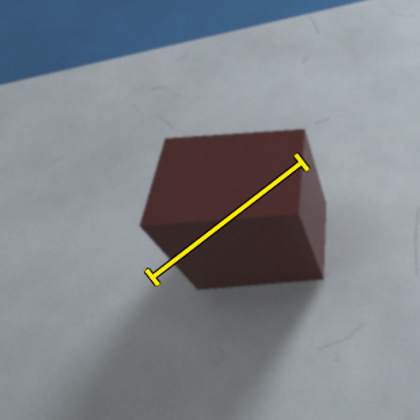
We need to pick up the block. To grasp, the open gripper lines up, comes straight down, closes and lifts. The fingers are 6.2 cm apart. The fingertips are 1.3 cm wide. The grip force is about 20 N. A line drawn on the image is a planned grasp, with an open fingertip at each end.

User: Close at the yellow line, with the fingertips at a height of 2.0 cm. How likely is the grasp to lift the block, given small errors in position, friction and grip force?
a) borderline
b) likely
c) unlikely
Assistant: b
